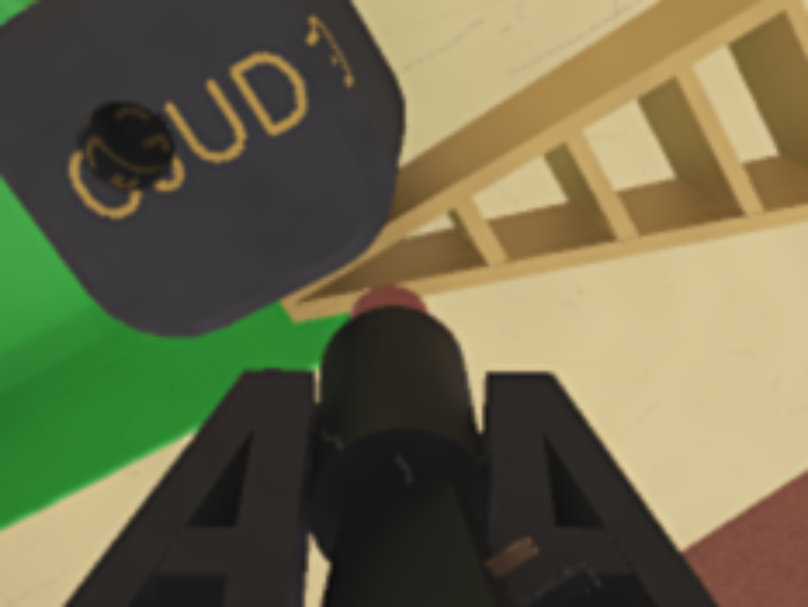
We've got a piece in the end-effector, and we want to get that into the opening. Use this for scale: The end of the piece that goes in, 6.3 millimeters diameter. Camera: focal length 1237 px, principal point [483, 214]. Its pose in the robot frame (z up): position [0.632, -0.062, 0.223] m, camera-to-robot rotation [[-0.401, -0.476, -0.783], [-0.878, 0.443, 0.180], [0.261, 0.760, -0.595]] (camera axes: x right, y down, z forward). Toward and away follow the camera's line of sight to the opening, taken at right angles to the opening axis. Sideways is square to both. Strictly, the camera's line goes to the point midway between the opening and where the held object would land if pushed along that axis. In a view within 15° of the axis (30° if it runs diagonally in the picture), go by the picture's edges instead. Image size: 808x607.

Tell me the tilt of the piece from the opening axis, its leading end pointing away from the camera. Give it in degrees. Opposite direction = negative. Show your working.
Leading end at [389, 322]
30 mm back along its center line: [402, 531]
If it were straight, that would be at [351, 579]
The difference has a component of 60.8 px toward the camera
At about 15.82 px/mm, that's 60.8 / 15.82 = 3.8 mm
Its back end leans asin(3.8 / 30) = 7° that way, so its leading end points away from the camera
Answer: 7
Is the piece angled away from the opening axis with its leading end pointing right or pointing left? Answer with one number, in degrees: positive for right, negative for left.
-3
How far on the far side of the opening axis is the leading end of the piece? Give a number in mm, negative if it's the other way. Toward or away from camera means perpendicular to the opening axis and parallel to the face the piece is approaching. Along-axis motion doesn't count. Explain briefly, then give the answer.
Leading end at [389, 322], opening at [126, 148]
Gap along the axis ≈ 4.2 mm
Pushed straight in, it lands at [393, 298]
Its miss has a component of 37.9 px away from the camera
Scale that way ≈ 11.81 px/mm
Offset = 37.9 / 11.81 = 3.2 mm
Answer: 3.2
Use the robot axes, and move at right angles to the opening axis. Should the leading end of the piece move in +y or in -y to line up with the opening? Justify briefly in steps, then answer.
Move right ≈ -23.1 mm, along [-0.67, -0.60, 0.44]
Move away from the camera ≈ -3.2 mm, along [-0.50, 0.80, 0.33]
y: -23.1 × -0.6 + -3.2 × 0.8 = 11.3 mm
Answer: +y
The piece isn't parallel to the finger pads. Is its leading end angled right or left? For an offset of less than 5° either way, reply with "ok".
ok
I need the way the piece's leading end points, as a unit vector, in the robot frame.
[-0.57, 0.13, -0.81]
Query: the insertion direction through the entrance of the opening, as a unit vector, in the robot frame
[-0.54, 0.00, -0.84]
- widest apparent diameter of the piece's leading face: 83 px
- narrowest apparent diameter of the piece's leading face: 76 px
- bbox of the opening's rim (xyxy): [79, 103, 174, 192]
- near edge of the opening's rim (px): [142, 107]
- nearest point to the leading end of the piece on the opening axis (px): [111, 167]
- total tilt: 8°
